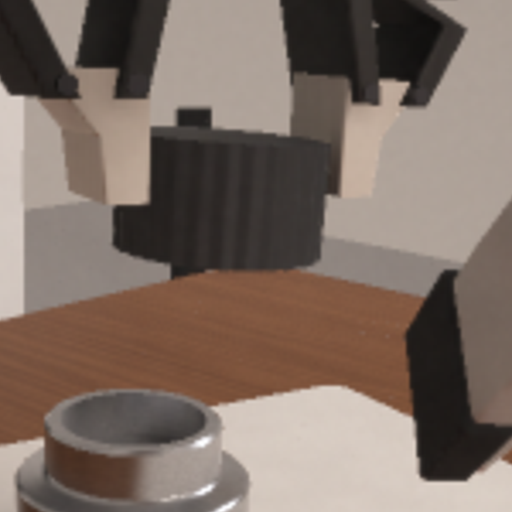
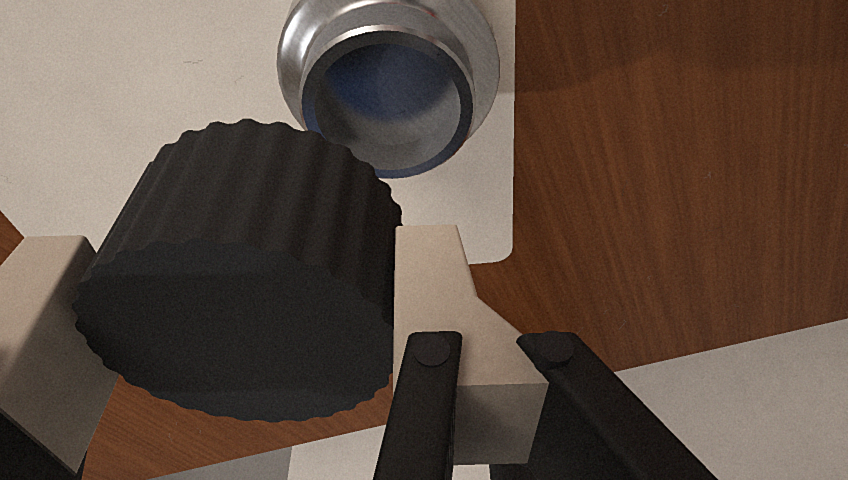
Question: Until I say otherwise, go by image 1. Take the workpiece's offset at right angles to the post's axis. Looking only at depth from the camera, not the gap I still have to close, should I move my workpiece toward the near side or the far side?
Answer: Toward the near side.
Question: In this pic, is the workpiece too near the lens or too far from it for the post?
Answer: Too far
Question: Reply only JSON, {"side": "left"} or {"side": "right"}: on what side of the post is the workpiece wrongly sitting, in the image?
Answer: {"side": "right"}
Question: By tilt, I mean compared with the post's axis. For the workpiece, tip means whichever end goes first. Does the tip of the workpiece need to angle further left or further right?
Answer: Further right
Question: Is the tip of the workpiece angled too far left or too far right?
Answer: Too far left
